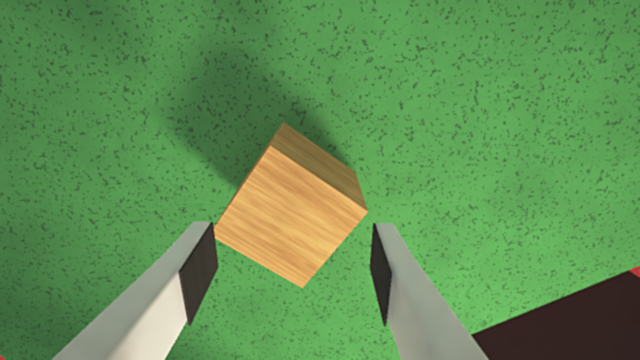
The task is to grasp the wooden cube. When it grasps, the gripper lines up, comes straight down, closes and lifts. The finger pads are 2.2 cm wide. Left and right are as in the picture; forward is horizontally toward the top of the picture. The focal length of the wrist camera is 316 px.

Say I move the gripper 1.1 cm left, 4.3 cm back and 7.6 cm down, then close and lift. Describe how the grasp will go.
It slips out as the fingers close.
